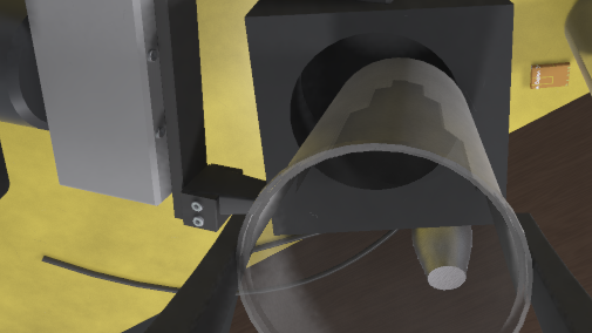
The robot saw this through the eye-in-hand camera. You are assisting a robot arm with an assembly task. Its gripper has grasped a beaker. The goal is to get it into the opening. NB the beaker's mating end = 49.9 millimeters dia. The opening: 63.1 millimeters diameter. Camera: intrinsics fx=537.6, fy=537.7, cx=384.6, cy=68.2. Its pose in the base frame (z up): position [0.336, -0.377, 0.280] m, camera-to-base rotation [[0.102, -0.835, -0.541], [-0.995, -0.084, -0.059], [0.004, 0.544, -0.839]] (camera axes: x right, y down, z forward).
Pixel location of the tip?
(400, 124)
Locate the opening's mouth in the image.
(376, 115)
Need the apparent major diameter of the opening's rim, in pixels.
172 px
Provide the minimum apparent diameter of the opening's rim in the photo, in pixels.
156 px
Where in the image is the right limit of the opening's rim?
(462, 109)
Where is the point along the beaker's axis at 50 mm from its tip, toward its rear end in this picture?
(391, 194)
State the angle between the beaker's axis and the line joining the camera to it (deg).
22°
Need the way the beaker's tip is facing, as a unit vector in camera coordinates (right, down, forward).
[0.07, -0.28, 0.96]
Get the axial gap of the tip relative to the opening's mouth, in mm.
3 mm
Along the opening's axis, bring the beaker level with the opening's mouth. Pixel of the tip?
(400, 120)
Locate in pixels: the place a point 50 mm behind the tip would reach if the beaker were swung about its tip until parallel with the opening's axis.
(410, 204)
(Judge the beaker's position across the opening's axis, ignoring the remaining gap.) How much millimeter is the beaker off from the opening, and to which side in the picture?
8 mm to the right
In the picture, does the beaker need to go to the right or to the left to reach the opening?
It needs to go to the left.
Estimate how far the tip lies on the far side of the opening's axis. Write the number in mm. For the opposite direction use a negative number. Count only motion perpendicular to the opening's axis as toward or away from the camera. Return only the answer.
3
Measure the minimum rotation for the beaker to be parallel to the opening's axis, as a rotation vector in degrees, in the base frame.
[6, -3, -1]
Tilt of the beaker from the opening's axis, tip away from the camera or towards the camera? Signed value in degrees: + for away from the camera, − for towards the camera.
4
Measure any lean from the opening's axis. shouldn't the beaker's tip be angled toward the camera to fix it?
yes
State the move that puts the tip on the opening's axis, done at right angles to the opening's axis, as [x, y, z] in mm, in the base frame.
[1.1, 8.8, -0.3]
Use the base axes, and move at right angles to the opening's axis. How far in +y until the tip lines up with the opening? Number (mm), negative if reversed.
9
